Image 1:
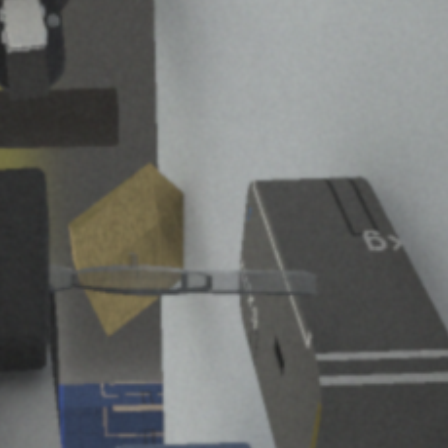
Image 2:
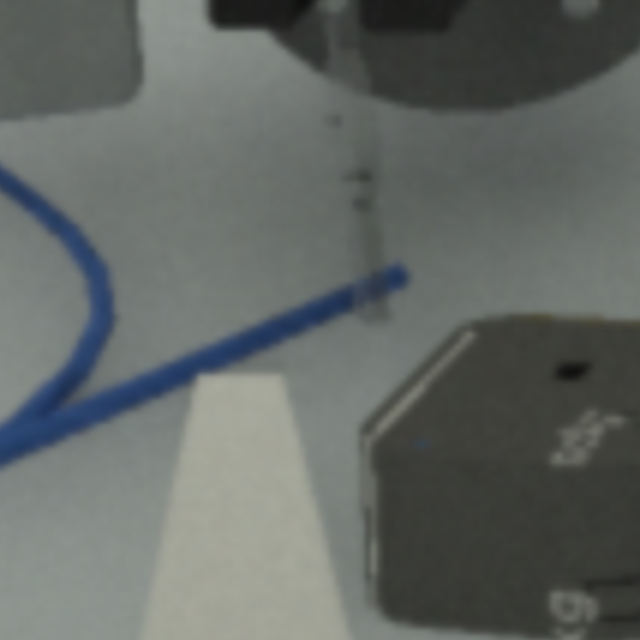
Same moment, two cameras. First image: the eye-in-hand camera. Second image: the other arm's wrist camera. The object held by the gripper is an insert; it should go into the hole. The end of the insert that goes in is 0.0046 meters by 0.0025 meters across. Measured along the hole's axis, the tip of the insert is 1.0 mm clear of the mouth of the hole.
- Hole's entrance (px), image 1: (278, 355)
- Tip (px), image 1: (310, 283)
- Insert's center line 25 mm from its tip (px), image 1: (102, 279)
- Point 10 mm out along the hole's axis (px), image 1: (209, 358)
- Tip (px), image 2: (373, 318)
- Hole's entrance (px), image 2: (571, 370)
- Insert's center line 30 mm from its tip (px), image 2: (342, 34)
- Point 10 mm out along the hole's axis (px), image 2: (568, 272)
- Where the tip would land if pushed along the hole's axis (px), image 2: (373, 327)
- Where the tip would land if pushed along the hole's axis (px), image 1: (318, 282)

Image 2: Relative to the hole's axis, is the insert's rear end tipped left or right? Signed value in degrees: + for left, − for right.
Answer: 3.7

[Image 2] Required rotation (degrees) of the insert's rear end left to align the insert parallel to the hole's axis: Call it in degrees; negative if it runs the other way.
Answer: -3.7

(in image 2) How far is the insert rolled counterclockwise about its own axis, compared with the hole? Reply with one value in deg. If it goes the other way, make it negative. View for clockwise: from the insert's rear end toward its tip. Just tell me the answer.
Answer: 38.8

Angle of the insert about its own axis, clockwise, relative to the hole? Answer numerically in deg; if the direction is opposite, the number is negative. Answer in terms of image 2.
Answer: -38.8

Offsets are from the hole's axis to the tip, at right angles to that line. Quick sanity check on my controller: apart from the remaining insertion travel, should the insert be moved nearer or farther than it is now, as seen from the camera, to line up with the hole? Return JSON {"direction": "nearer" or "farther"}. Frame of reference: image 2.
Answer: {"direction": "nearer"}

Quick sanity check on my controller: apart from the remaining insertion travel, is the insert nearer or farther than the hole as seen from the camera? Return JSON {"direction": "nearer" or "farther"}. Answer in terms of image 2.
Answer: {"direction": "farther"}
